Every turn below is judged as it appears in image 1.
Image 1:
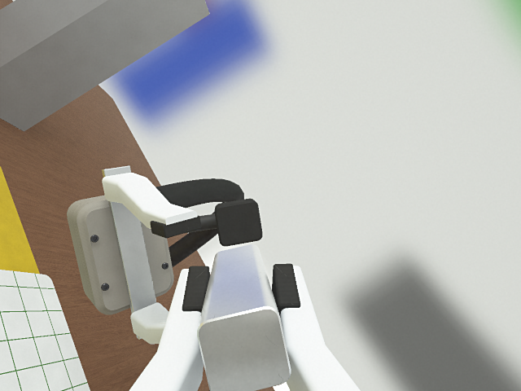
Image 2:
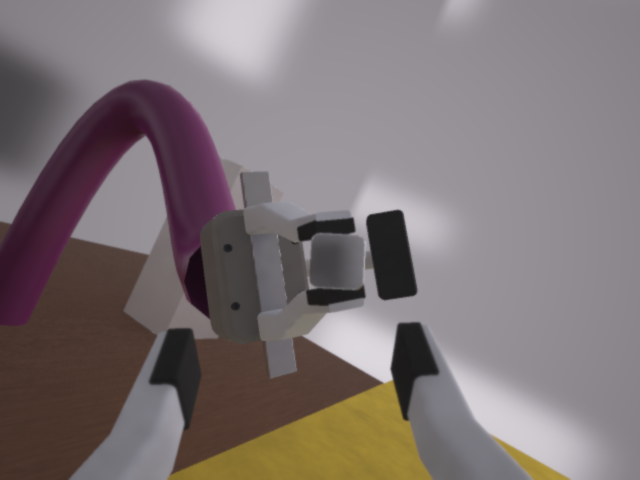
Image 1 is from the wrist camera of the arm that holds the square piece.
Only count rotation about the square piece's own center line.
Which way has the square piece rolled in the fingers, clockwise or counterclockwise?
counterclockwise
